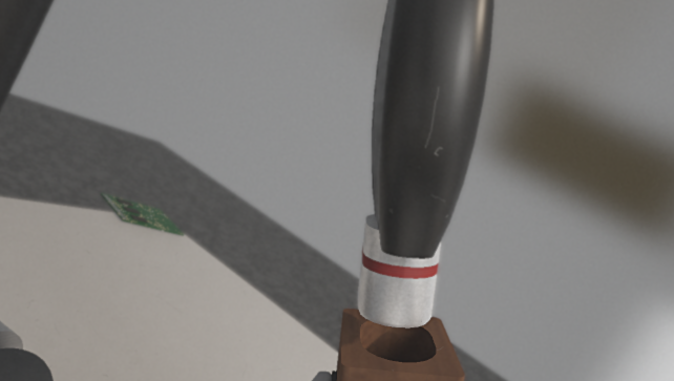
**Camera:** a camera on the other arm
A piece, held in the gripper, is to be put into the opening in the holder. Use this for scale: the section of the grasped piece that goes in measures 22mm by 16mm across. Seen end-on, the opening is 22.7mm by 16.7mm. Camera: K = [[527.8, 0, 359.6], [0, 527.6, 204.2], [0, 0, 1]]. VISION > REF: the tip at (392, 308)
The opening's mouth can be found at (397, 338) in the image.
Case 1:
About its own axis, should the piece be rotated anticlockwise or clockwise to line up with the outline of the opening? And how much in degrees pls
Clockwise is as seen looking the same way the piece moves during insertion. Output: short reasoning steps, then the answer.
Across its tip, its midline runs from (358, 305) to (426, 311)
Matched to the opening, that would run from (358, 305) to (426, 311)
So it's rolled about 0°
Final answer: 0°

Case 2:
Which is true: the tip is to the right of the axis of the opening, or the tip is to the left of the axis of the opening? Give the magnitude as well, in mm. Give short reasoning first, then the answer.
Tip at (392, 308), opening at (397, 338)
Gap along the axis ≈ 7.1 mm
Pushed straight in, it lands at (389, 338)
Its miss has a component of 8.1 px to the left
Scale that way ≈ 4.48 px/mm
Offset = 8.1 / 4.48 = 1.8 mm
Final answer: 1.8 mm left

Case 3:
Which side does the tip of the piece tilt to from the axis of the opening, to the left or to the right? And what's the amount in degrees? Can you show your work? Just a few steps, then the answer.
Tip at (392, 308)
50 mm back along its center line: (420, 77)
If it were straight, that would be at (422, 77)
The difference has a component of 2.0 px to the left
At about 4.9 px/mm, that's 2.0 / 4.9 = 0.4 mm
Its back end leans asin(0.4 / 50) = 0° that way
Final answer: 0°

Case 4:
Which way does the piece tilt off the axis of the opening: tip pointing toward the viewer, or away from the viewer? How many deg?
0°

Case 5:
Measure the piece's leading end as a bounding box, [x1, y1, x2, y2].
[358, 292, 428, 327]

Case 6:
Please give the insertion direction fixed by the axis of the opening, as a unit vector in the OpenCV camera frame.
[-0.11, 0.98, 0.17]

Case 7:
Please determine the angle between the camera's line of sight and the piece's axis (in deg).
70
